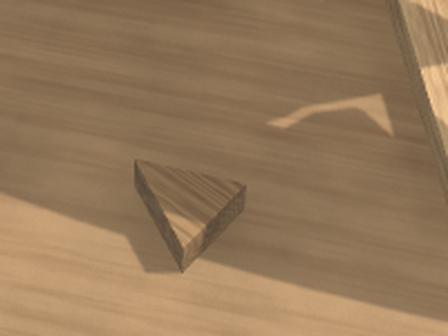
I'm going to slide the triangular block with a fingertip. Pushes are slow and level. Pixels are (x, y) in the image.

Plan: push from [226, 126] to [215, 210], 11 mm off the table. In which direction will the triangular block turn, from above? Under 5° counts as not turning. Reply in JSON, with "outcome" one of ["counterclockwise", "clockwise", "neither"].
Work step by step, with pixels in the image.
In the image, it goes mostly down.
The center of mass is at [187, 209].
The push's line passes right of the center of mass.
Pushing down, right of the center of mass, turns it clockwise.
Answer: {"outcome": "clockwise"}
